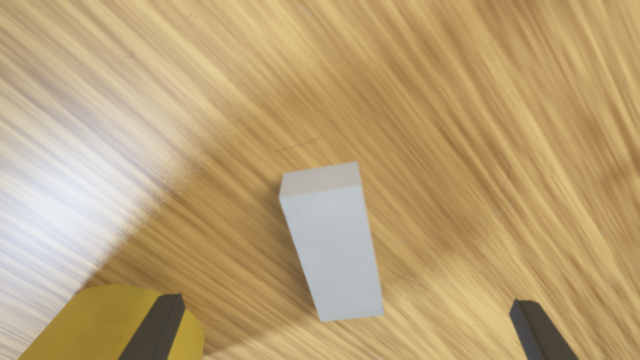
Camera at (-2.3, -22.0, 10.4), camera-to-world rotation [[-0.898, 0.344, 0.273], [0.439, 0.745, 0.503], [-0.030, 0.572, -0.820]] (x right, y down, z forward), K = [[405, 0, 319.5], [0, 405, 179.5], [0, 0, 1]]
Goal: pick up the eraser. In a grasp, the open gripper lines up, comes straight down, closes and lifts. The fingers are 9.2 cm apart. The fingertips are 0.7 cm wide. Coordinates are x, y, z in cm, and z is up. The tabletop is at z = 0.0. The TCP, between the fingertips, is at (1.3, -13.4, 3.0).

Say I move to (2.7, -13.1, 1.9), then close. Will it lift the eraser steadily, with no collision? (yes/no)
no
